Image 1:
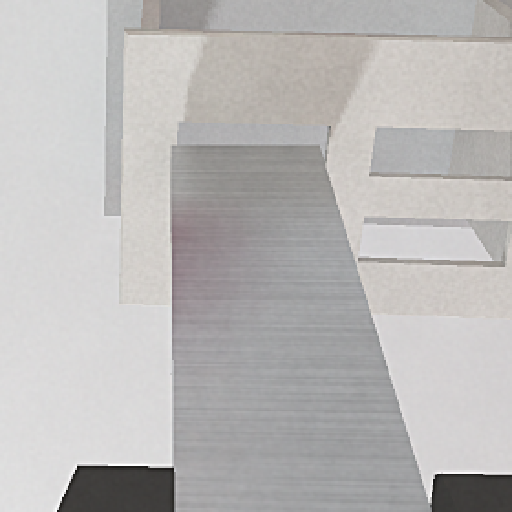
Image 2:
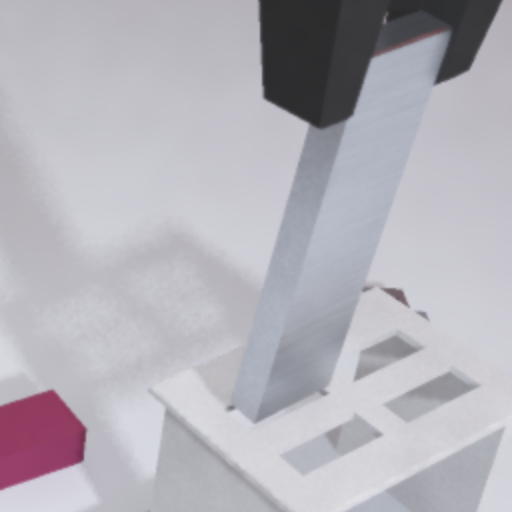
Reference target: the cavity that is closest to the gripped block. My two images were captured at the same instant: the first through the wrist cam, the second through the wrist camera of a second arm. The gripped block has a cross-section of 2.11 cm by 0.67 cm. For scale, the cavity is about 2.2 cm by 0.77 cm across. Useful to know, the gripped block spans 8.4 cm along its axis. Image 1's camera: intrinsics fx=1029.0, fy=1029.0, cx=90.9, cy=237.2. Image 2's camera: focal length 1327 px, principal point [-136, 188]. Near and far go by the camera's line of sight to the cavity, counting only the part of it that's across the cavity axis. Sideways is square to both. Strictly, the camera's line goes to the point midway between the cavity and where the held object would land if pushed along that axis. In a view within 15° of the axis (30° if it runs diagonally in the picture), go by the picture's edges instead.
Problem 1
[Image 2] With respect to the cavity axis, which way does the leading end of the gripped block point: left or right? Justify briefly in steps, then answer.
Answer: Leading end at [279, 396]
50 mm back along its center line: [341, 198]
If it were straight, that would be at [323, 186]
The difference has a component of 20.3 px right
At about 5.9 px/mm, that's 20.3 / 5.9 = 3.4 mm
Its rear end leans asin(3.4 / 50) = 4° that way, so its leading end points left
So: left

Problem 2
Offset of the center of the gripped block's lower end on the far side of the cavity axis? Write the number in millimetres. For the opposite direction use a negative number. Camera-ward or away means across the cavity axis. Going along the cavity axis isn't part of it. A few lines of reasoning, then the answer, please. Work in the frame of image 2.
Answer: Image 2: leading end at [279, 396], cavity at [277, 401]
Image 1: leading end at [243, 164], cavity at [252, 148]
Let g be the gap along the axis, d the offset away from image 2's camera, and s the offset to the right in image 2
s ≈ 0.2 mm
In image 2 it looks 1.1 mm out along the axis: 0.77 g + 0.64 d = 1.1
In image 1 it looks -1.7 mm across the axis (right is positive): 0.93 d + 0.38 s = -1.7
Solving: g = 3.0 mm, d = -1.9 mm
So: -1.9

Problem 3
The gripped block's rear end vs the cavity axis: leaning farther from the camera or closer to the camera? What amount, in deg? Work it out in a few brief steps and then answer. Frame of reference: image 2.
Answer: If it were straight, the gripped block would be seen about 50° from end-on
It's seen about 48° from end-on
Its rear end leans 50 - 48 = 2° closer to the camera, so its leading end points farther from the camera
So: closer, 2°
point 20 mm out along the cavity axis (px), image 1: [264, 201]
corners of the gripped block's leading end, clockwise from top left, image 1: [174, 146], [314, 146], [311, 182], [173, 181]
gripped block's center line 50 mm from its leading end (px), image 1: [274, 376]
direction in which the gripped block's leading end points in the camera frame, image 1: [0.06, -0.50, 0.87]
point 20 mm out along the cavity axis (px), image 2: [293, 323]
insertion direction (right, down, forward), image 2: [0.01, 0.84, 0.54]
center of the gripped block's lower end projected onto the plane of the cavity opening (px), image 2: [276, 407]
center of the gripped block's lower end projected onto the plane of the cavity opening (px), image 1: [242, 157]

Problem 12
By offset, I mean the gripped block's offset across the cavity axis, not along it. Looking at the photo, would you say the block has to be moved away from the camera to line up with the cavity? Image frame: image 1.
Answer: No

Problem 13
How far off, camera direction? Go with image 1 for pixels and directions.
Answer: 1.0 mm too far from the camera.
